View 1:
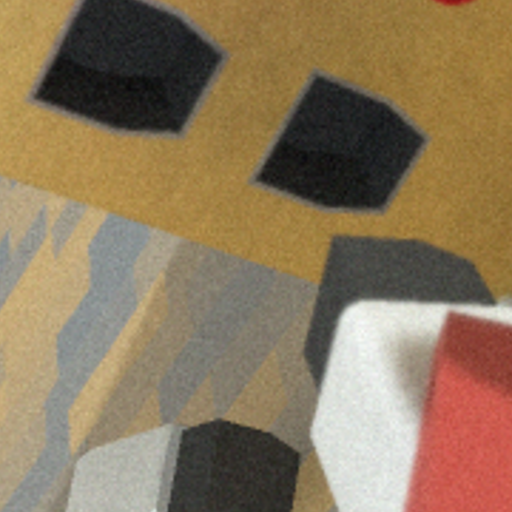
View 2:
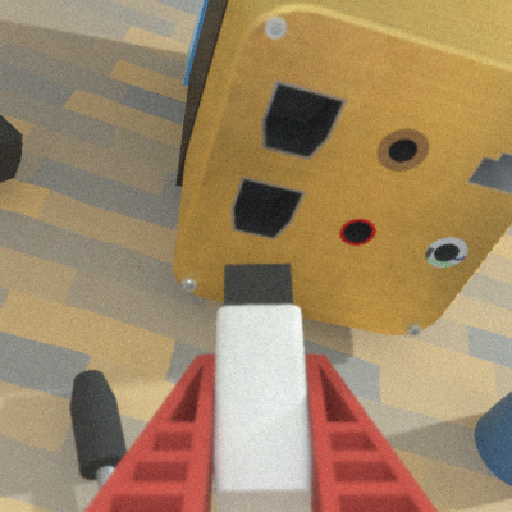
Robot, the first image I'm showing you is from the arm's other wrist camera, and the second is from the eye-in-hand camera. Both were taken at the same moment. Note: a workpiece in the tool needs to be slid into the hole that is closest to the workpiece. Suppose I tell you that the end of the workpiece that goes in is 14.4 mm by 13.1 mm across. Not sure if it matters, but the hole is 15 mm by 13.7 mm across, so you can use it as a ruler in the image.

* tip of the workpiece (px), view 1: (389, 296)
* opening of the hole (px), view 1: (345, 152)
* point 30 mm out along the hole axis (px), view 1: (422, 312)
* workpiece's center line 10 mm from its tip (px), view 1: (420, 358)
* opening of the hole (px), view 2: (263, 210)
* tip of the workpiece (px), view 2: (257, 287)
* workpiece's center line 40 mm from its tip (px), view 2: (262, 464)
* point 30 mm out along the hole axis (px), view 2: (263, 308)
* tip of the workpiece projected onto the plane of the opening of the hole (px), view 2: (258, 204)
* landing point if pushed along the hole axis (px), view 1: (326, 160)
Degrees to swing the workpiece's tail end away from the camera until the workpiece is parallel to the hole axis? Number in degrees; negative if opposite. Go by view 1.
0.8
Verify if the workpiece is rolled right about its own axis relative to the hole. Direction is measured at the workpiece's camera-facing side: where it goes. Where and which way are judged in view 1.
no
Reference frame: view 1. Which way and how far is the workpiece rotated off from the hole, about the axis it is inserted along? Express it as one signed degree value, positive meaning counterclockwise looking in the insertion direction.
+16.9°
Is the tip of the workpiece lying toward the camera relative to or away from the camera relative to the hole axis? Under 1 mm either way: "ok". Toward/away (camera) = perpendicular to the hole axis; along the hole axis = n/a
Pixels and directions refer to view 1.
ok
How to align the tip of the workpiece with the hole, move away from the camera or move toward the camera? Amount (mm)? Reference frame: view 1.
0.0 mm
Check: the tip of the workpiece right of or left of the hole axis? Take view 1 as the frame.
left
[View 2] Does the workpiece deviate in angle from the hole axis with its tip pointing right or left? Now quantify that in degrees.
left, 1.3°
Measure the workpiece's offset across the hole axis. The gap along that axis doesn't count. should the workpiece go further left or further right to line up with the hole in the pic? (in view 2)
further right
